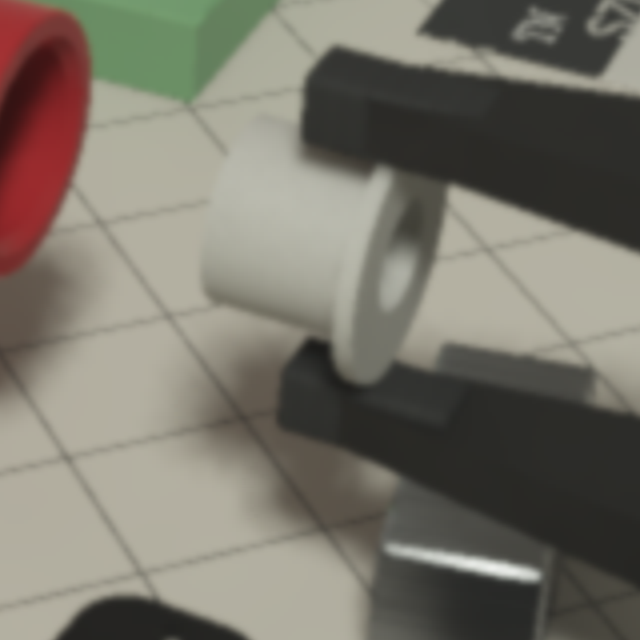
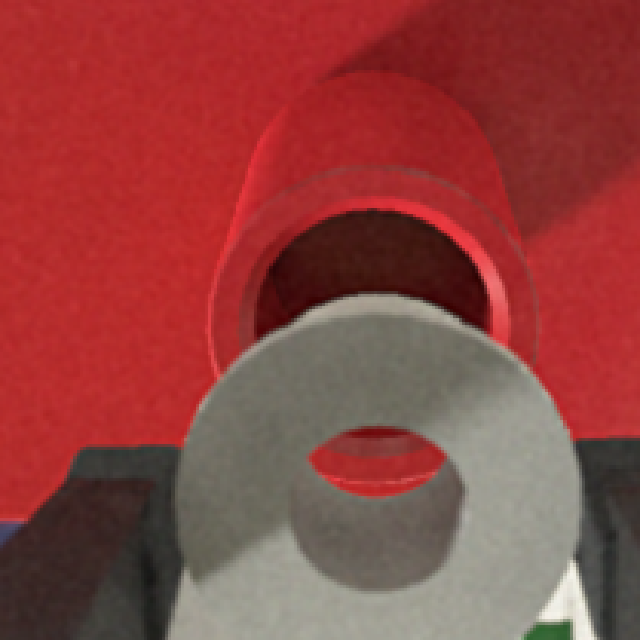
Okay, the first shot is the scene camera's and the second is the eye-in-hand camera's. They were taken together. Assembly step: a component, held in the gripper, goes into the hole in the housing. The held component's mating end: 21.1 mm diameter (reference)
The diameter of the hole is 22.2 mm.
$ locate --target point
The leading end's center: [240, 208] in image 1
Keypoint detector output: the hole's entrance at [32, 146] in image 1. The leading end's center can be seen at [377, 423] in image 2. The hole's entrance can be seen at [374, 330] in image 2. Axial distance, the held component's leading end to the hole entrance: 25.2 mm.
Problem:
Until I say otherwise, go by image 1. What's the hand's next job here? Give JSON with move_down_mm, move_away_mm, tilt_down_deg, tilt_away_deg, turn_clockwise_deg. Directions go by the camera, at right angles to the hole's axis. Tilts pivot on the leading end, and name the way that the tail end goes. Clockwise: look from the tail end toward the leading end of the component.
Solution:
{"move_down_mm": -0.4, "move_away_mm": 0.1, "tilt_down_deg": 0, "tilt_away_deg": 0, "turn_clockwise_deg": 0}
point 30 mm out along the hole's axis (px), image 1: [282, 217]
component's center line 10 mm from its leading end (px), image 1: [326, 233]
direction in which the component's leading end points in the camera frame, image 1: [-0.92, -0.27, 0.29]
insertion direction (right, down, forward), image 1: [-0.92, -0.26, 0.30]
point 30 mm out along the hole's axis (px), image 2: [374, 440]
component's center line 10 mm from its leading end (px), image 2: [377, 467]
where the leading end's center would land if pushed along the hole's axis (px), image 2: [376, 333]
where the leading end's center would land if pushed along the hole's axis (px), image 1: [31, 149]
